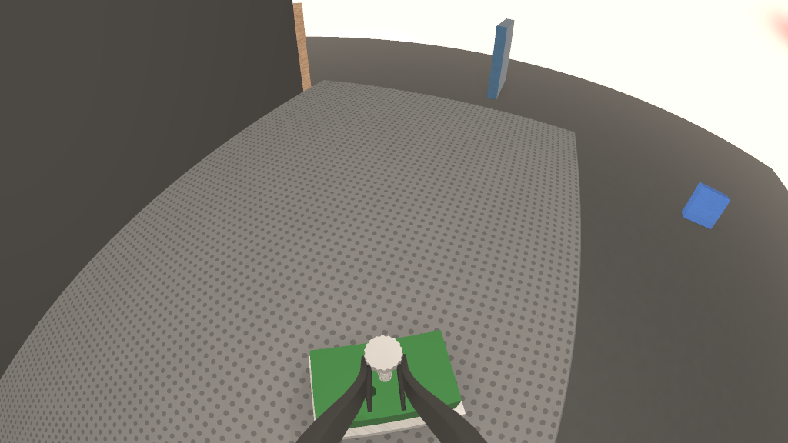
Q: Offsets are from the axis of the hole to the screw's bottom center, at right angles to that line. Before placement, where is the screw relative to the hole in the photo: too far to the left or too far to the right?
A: It's too far to the right.
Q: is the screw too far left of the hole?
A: no
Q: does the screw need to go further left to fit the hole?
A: yes
